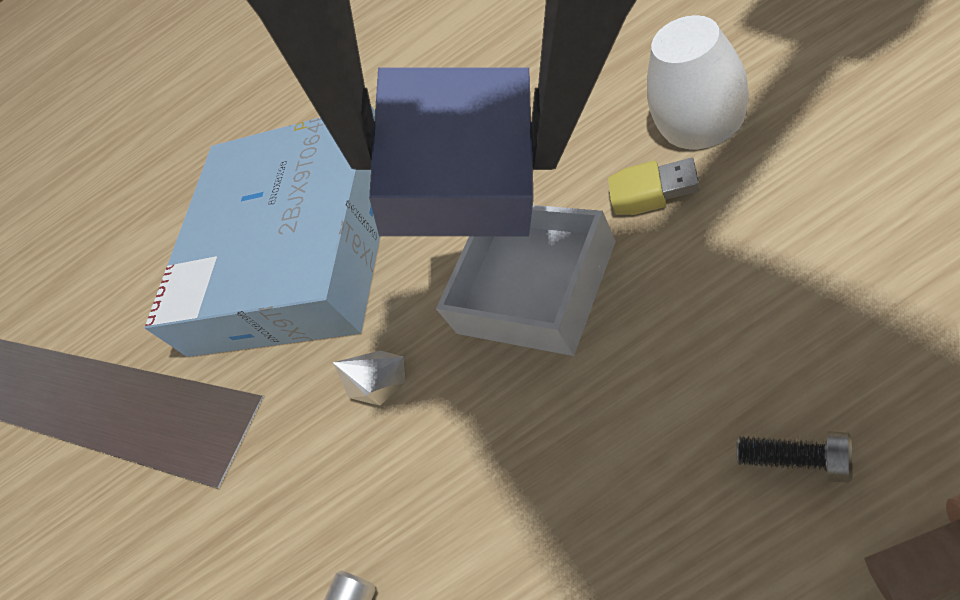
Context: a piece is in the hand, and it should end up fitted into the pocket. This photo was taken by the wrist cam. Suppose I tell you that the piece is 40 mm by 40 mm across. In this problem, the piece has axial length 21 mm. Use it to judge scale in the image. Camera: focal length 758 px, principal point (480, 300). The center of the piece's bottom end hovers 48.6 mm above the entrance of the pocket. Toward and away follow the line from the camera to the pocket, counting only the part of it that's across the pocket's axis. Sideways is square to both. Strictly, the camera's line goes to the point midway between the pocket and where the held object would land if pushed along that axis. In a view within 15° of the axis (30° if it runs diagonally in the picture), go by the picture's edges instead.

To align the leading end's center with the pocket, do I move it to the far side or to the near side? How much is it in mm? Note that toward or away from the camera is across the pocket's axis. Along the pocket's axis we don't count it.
2.4 mm to the far side
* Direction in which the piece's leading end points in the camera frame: [0.00, 0.40, 0.92]
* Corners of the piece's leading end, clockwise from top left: (388, 116), (523, 116), (527, 236), (380, 236)
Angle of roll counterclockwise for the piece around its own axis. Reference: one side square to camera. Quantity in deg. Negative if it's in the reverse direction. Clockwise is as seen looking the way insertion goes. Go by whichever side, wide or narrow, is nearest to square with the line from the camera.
-3.4
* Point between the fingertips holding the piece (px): (454, 160)
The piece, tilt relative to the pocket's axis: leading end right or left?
Left
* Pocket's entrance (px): (518, 260)
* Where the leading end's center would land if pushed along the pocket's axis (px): (515, 268)
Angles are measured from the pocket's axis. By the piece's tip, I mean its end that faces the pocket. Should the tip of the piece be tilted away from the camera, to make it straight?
No
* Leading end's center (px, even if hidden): (455, 173)
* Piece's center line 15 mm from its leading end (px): (453, 142)
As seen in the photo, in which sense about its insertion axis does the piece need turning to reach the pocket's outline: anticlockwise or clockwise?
clockwise
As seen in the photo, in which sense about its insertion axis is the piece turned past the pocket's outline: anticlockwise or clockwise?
anticlockwise
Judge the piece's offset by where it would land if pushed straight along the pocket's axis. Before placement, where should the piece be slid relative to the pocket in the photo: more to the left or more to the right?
It should be slid more to the right.
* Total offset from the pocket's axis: 3.4 mm
